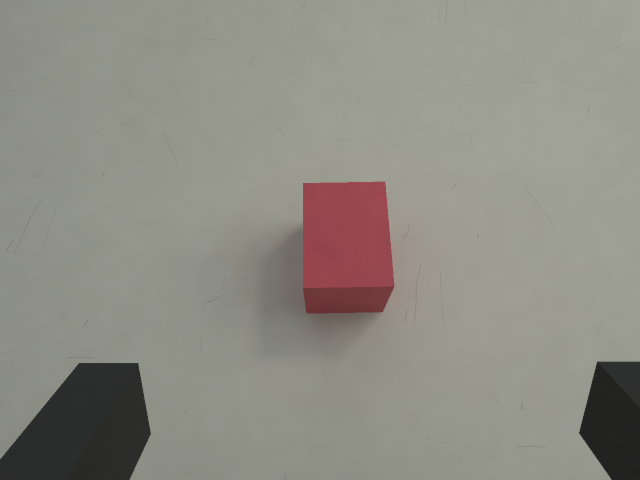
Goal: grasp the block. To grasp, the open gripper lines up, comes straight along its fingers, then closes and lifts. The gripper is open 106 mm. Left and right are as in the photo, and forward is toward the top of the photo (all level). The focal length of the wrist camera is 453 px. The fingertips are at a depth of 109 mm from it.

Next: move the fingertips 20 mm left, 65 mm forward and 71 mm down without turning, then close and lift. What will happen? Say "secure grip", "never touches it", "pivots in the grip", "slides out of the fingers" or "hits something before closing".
secure grip
